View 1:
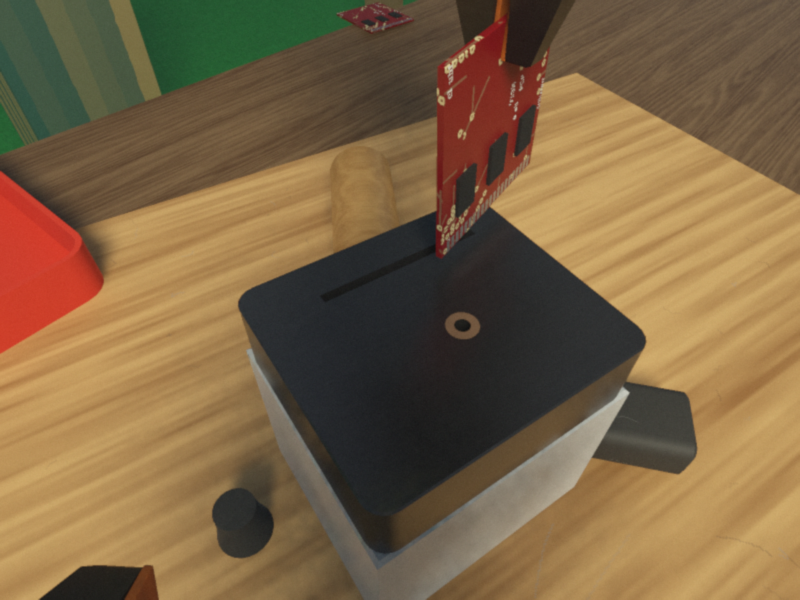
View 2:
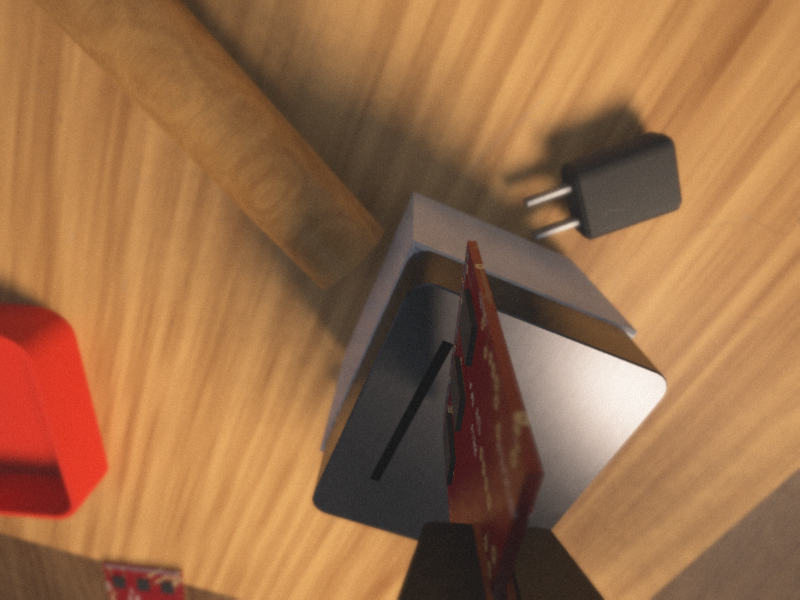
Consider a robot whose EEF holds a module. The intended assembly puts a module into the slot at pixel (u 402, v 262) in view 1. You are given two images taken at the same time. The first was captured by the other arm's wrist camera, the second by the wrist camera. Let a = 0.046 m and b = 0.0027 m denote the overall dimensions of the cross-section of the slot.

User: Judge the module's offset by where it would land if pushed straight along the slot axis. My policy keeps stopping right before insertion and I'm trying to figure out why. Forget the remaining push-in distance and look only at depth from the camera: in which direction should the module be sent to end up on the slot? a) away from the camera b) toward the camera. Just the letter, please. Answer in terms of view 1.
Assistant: b
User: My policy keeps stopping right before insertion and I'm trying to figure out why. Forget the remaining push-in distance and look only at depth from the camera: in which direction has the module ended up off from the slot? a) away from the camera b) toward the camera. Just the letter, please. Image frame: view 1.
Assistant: a
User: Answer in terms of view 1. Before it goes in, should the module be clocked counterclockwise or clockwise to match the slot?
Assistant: clockwise
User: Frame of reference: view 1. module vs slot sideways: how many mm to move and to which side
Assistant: 20 mm, left
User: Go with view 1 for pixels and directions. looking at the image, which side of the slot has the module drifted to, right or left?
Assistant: right
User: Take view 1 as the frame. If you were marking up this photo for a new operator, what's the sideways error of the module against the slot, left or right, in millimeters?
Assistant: Right, 20 mm
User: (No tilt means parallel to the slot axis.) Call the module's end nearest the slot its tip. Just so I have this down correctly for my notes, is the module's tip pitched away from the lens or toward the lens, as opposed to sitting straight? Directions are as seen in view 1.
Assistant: Away
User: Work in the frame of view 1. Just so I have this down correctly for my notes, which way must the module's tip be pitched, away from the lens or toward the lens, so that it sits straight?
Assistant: Toward
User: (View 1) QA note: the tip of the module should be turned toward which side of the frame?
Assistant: Left
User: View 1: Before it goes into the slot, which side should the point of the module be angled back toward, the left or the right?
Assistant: It should be angled back toward the left.
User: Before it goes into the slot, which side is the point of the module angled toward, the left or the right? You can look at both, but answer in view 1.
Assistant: It's angled toward the right.
